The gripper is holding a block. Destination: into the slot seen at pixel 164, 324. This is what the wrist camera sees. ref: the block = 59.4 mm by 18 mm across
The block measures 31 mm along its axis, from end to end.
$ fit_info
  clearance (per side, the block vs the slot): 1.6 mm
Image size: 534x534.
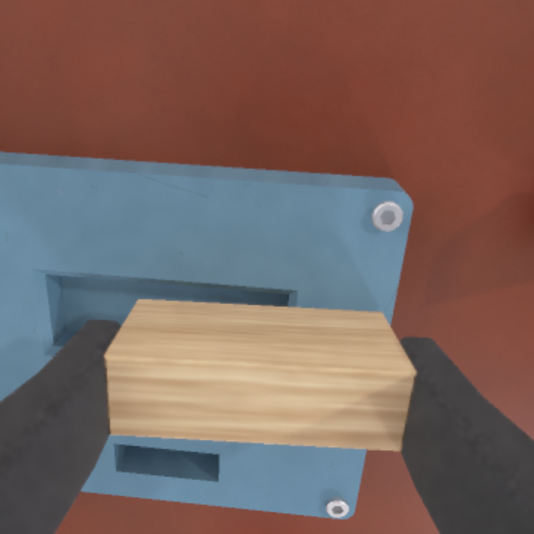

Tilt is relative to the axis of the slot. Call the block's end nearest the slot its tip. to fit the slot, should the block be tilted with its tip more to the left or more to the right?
right
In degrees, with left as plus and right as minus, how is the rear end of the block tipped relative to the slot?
-2°
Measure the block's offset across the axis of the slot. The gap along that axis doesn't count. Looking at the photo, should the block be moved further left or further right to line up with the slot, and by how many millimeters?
Further left, 24 mm
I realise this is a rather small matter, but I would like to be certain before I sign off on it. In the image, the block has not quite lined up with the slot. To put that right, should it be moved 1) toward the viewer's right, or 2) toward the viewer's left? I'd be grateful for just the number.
2
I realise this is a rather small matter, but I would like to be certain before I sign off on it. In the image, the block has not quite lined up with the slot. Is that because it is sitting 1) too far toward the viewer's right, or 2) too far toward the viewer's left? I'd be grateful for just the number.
1
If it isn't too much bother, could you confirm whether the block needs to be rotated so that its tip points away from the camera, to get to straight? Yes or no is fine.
No
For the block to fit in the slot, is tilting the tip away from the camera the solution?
No
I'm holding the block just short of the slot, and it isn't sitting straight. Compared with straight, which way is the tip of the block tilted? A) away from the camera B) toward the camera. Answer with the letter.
A
